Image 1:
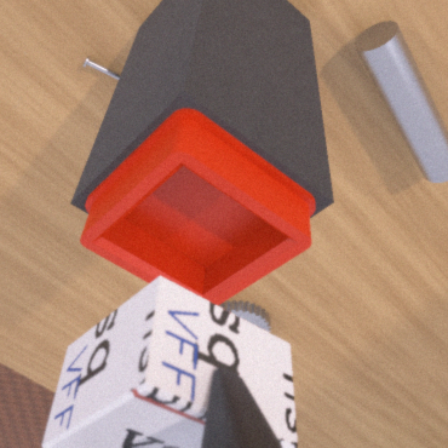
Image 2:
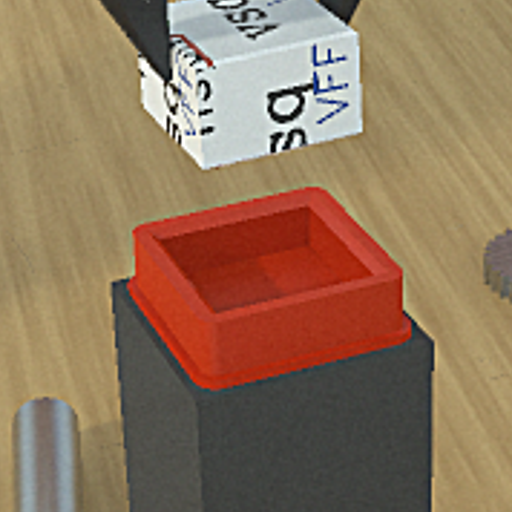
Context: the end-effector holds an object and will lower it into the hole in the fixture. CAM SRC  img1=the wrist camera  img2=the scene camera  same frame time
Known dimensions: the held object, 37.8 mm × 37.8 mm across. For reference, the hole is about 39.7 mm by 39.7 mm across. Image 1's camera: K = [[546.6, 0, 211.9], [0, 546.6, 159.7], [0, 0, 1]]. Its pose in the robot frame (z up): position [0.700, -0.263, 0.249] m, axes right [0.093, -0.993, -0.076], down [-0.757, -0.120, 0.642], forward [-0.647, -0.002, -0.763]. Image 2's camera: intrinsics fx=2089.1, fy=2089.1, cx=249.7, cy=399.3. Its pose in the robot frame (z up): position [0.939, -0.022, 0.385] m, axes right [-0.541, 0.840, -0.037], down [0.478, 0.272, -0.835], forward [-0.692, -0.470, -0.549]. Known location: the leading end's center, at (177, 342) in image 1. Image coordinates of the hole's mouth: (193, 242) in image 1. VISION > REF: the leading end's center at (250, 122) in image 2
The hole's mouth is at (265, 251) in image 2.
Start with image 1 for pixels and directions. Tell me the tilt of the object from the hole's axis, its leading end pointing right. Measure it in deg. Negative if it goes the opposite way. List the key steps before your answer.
Leading end at (177, 342)
20 mm back along its center line: (168, 427)
If it were straight, that would be at (165, 426)
The difference has a component of 3.5 px right
At about 4.73 px/mm, that's 3.5 / 4.73 = 0.7 mm
Its tail end leans asin(0.7 / 20) = 2° that way, so its leading end points left
So: -2
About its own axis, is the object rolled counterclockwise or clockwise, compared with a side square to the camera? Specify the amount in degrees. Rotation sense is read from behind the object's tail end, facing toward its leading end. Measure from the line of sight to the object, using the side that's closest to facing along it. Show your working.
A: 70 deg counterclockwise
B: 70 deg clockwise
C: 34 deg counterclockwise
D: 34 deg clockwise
Across its leading end, its midline runs from (114, 312) to (234, 369)
Square to the camera, that would run from (101, 335) to (252, 348)
So it's rolled about 34° clockwise
So: D
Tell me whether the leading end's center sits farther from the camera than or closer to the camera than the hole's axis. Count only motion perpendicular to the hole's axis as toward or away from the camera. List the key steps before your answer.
Image 1: leading end at (177, 342), hole at (193, 242)
Image 2: leading end at (250, 122), hole at (265, 251)
Let g be the gap along the axis, d the offset away from image 1's camera, and s the offset to the right in image 1
s ≈ -0.6 mm
In image 1 it looks 23.9 mm out along the axis: 0.76 g + 0.66 d = 23.9
In image 2 it looks -2.1 mm across the axis (right is positive): 0.57 d - 0.82 s = -2.1
Solving: g = 35.4 mm, d = -4.5 mm
So: Closer
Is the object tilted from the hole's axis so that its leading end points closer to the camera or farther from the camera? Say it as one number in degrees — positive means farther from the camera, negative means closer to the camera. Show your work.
Leading end at (177, 342)
20 mm back along its center line: (168, 427)
If it were straight, that would be at (165, 426)
The difference has a component of 0.3 px farther from the camera
At about 2.09 px/mm, that's 0.3 / 2.09 = 0.1 mm
Its tail end leans asin(0.1 / 20) = 0° that way
So: 0
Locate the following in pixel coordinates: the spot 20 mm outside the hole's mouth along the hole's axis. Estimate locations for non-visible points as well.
(185, 299)
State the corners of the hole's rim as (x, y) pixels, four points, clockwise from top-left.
(100, 242), (182, 170), (289, 242), (202, 300)
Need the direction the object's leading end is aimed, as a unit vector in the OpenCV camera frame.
[0.04, -0.65, 0.76]
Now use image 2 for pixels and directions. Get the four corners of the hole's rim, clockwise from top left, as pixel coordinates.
(157, 232), (308, 198), (376, 270), (217, 308)
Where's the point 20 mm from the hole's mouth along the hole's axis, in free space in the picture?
(262, 175)
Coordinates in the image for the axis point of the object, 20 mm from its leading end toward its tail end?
(245, 39)
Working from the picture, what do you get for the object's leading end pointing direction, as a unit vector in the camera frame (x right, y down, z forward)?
[0.06, 0.85, 0.53]
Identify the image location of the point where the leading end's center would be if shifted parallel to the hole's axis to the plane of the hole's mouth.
(256, 259)
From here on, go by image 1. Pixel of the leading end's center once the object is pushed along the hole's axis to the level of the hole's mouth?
(192, 231)
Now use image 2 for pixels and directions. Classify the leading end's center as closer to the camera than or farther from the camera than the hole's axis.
Closer
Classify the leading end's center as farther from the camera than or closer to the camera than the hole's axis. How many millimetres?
Closer, 4.1 mm
